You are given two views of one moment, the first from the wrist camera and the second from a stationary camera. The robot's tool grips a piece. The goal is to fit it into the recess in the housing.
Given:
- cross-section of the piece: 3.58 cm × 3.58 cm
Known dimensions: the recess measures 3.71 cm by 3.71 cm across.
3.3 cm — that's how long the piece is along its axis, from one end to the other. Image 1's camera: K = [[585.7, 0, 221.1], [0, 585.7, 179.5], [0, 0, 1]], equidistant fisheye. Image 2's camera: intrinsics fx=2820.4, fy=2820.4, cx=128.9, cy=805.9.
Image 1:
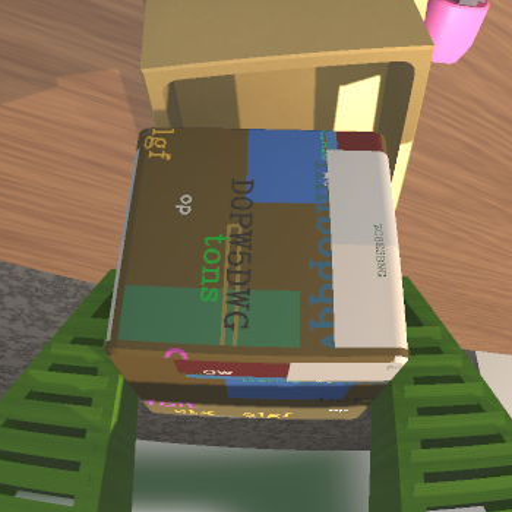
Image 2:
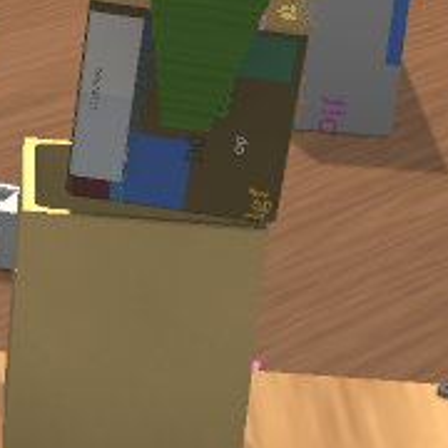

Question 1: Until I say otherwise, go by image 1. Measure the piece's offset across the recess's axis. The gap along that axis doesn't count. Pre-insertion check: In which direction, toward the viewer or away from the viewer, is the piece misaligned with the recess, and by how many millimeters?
Away from the viewer, 4.5 mm
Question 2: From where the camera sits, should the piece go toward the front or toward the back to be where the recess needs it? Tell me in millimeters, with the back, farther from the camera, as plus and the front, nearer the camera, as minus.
-4.5 mm
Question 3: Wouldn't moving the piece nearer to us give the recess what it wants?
Yes
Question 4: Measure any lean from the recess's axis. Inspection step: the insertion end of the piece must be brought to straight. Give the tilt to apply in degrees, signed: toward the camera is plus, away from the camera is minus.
-2°
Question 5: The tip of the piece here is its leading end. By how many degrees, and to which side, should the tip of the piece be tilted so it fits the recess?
6° to the left
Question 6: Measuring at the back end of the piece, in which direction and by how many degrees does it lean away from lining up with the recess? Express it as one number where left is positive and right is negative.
+6°
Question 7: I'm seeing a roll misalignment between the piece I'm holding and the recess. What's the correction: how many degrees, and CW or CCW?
3° CCW
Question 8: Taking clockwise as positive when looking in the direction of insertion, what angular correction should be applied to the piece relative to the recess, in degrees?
-3°
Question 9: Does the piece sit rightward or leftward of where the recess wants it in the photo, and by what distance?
Leftward, 5.8 mm
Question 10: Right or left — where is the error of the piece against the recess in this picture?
Left
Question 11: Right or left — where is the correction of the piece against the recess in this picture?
Right
